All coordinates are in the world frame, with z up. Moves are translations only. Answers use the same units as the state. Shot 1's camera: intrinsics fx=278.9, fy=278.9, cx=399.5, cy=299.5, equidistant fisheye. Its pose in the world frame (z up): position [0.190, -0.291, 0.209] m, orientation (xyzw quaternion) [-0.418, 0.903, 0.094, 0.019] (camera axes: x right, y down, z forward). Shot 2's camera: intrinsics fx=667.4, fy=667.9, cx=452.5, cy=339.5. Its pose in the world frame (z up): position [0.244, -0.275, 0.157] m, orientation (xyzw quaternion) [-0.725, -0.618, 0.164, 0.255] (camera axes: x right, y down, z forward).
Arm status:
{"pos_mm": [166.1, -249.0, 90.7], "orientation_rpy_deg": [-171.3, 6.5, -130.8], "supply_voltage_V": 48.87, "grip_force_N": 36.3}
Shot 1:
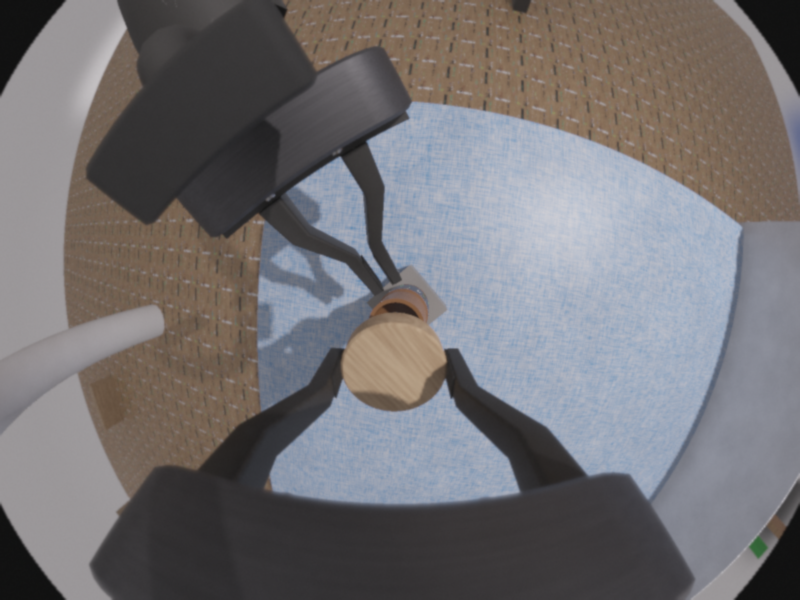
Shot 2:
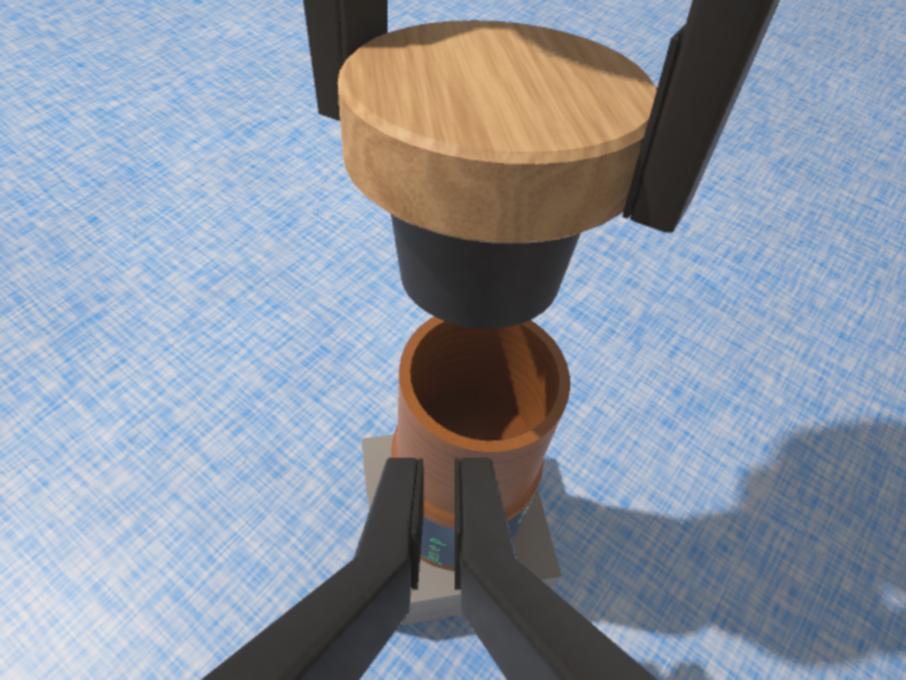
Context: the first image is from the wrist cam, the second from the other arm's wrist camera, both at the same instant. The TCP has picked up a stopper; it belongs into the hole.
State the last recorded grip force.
36.3 N
